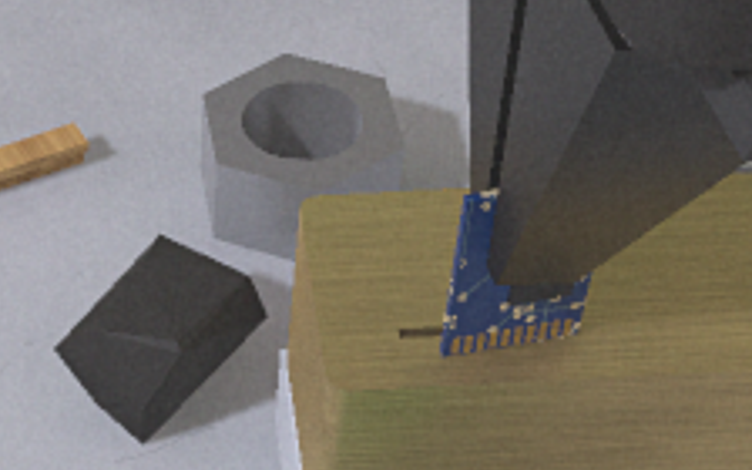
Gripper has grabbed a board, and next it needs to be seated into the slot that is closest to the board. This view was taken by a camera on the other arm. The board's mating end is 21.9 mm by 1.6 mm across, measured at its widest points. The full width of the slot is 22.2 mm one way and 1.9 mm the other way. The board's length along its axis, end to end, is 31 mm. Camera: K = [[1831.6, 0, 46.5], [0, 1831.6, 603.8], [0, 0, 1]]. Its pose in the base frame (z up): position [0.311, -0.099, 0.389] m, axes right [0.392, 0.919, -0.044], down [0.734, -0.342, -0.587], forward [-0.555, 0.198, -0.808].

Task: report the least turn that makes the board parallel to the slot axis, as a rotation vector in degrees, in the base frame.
[0, 2, 0]

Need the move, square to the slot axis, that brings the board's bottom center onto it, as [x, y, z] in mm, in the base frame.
[-5.2, -3.8, 0.0]

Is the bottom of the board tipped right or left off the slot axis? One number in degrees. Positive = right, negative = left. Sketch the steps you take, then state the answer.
Bottom at [508, 343]
10 mm back along its center line: [517, 296]
If it were straight, that would be at [518, 297]
The difference has a component of 1.3 px left
At about 6.71 px/mm, that's 1.3 / 6.71 = 0.2 mm
Its upper end leans asin(0.2 / 10) = 1° that way, so its bottom points right
Final answer: +1

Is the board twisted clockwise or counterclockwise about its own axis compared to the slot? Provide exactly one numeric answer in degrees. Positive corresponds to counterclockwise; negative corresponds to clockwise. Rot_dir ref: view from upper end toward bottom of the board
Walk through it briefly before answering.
Across its bottom, its midline runs from [440, 354] to [575, 331]
Matched to the slot, that would run from [438, 347] to [578, 338]
So it's rolled about 9° counterclockwise
Final answer: +9
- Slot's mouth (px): [469, 330]
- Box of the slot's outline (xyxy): [398, 322, 541, 338]
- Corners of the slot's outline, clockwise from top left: [398, 329], [539, 322], [541, 330], [400, 338]
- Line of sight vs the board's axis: 46°
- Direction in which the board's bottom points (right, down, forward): [0.06, 0.61, 0.79]

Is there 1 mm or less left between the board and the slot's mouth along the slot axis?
Yes
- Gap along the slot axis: 0.3 mm
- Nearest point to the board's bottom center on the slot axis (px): [469, 329]
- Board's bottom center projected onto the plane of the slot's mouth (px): [508, 344]
